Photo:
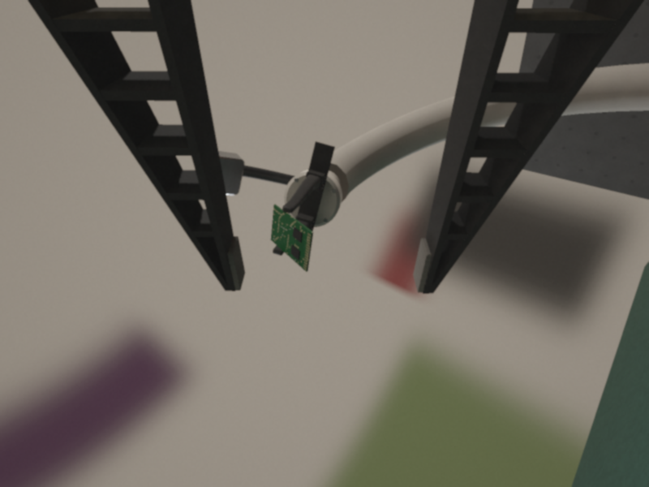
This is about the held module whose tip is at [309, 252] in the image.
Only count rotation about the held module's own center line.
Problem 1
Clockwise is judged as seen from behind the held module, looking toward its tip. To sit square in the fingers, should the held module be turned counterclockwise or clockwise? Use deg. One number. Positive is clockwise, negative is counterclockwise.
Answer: -9
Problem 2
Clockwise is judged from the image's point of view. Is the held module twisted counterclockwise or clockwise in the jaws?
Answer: counterclockwise
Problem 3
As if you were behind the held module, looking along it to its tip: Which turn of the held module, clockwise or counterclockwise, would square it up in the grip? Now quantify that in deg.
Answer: counterclockwise, 9°
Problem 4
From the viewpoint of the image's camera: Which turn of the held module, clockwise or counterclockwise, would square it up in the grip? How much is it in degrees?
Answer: clockwise, 9°
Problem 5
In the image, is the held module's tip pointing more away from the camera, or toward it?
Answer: toward
